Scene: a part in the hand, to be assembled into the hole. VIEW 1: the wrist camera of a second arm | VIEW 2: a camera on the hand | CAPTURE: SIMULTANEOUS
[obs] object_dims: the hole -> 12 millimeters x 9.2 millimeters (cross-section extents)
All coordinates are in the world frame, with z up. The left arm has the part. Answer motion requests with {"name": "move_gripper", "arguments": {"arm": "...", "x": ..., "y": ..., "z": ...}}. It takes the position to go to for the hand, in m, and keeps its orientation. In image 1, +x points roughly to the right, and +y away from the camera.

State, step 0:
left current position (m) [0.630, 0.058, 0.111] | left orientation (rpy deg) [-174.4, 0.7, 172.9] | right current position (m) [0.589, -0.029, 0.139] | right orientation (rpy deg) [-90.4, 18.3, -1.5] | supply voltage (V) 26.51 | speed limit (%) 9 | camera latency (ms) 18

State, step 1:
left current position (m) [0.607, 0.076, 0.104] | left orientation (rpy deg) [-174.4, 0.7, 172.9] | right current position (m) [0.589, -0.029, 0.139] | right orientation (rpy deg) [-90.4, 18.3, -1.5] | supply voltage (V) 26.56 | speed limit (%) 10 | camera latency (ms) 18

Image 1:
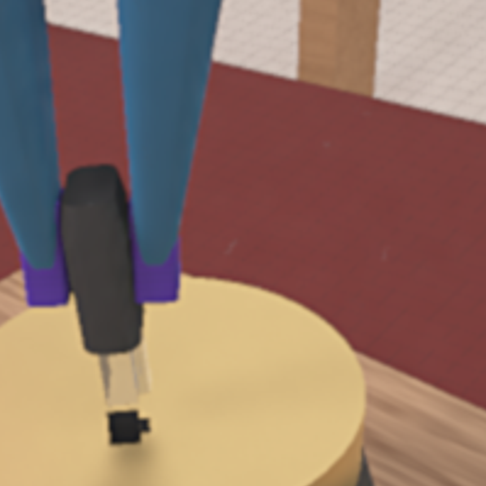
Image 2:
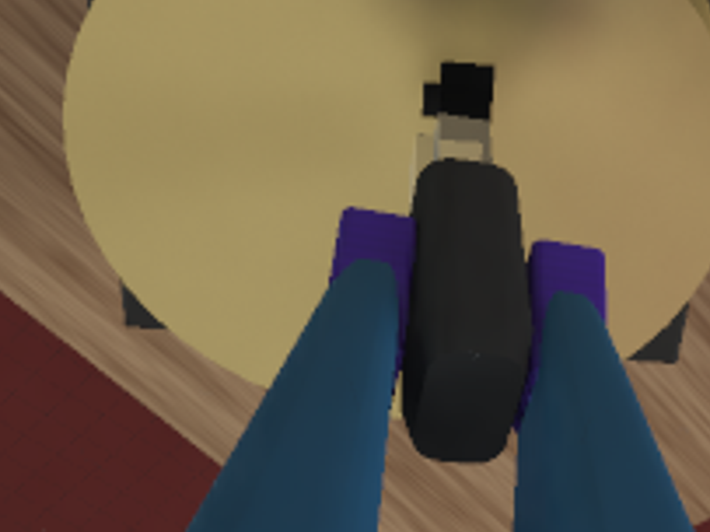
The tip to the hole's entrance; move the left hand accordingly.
{"name": "move_gripper", "arguments": {"arm": "left", "x": 0.606, "y": 0.073, "z": 0.096}}
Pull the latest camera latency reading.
18 ms
